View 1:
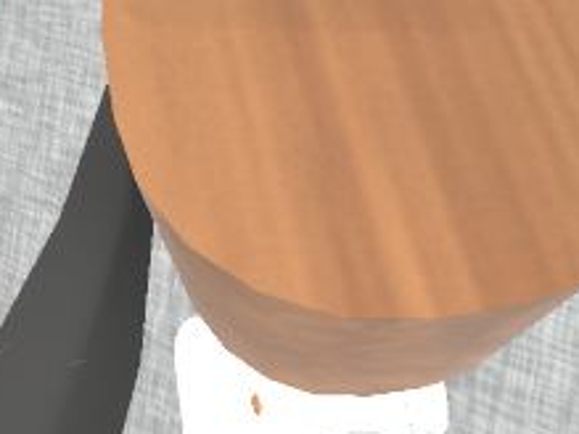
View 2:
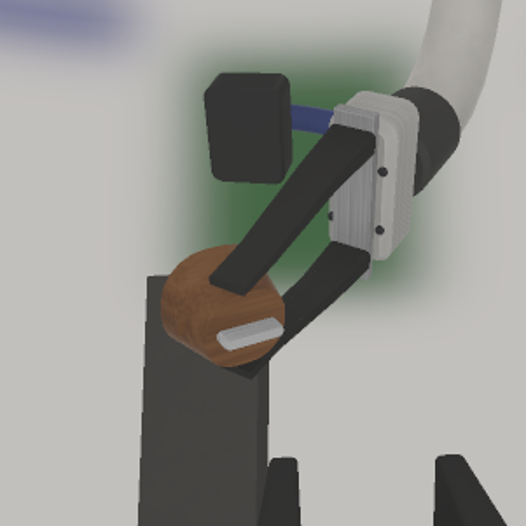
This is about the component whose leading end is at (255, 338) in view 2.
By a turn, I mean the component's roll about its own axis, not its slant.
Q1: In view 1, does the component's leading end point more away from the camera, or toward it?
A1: Away
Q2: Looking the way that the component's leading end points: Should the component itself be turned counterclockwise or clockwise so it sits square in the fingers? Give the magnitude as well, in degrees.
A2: Clockwise, 10 degrees
